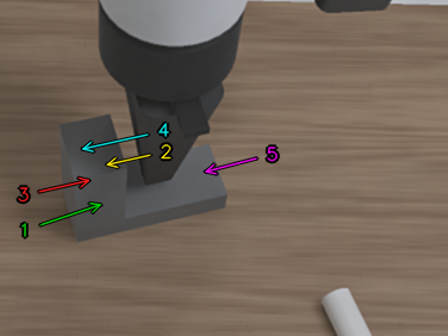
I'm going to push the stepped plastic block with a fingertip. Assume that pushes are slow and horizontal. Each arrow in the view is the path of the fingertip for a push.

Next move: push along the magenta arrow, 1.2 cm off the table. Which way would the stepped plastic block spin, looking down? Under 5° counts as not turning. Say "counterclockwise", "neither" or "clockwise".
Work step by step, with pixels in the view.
The push goes from [256, 158] to [206, 171].
In the view, it goes mostly left.
The center of mass is at [117, 182]. Projected to the push's height, it's at [117, 195].
The push's line passes through the center of mass.
Pushing left, through the center of mass, slides it with almost no turn.
Answer: neither
